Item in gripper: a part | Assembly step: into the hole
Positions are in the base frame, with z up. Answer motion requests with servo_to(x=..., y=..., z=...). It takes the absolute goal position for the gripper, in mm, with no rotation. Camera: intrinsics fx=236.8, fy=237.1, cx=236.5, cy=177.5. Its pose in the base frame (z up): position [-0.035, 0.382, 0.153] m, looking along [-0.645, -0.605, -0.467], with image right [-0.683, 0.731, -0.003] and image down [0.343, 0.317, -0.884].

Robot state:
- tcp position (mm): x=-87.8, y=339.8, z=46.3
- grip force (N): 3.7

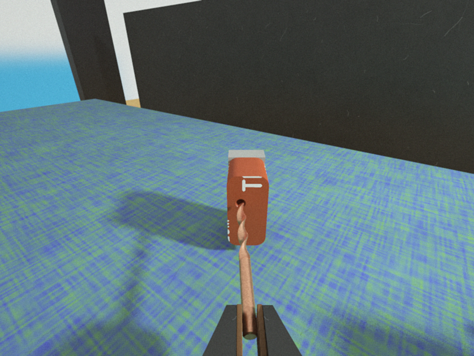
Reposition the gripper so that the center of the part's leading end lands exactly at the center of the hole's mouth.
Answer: servo_to(x=-90.4, y=337.4, z=45.8)
